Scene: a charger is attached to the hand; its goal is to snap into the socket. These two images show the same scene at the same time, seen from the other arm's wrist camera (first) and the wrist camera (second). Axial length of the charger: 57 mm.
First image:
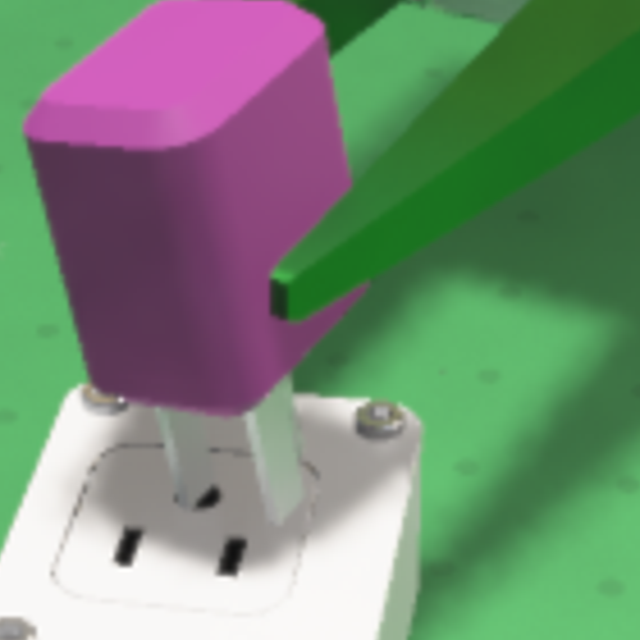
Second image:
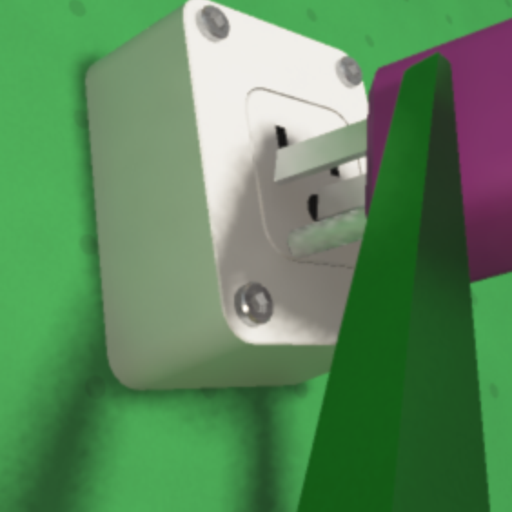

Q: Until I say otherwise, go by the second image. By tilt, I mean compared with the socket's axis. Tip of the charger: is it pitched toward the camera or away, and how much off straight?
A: Toward, 8°

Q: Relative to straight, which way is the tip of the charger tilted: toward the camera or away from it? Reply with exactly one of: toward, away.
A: toward

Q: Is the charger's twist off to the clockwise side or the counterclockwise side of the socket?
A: clockwise

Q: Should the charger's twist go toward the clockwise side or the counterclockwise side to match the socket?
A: counterclockwise

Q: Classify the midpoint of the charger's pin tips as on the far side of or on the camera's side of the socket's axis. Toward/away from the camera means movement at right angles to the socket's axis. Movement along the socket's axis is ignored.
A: camera's side

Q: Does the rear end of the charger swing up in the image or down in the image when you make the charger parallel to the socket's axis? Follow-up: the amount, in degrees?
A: 7° up

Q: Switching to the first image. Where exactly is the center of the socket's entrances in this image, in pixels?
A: (188, 525)

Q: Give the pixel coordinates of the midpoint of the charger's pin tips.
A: (263, 481)

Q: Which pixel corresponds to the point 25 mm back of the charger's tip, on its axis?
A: (224, 303)

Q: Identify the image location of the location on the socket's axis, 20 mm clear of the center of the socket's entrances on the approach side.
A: (181, 389)

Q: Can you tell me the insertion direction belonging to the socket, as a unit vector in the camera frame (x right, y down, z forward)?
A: [0.04, 0.75, 0.66]

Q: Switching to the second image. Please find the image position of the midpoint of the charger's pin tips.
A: (296, 213)

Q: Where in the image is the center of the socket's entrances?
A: (313, 178)

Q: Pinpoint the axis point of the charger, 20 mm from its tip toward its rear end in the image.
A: (403, 179)

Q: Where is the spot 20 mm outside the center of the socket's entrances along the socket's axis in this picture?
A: (402, 134)

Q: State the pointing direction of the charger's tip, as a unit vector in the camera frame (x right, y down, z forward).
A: [-0.88, 0.32, 0.34]

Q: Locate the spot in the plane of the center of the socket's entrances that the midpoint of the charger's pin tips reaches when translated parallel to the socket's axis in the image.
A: (289, 217)

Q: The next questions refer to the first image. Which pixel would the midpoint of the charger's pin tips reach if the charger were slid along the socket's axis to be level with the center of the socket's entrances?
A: (263, 491)
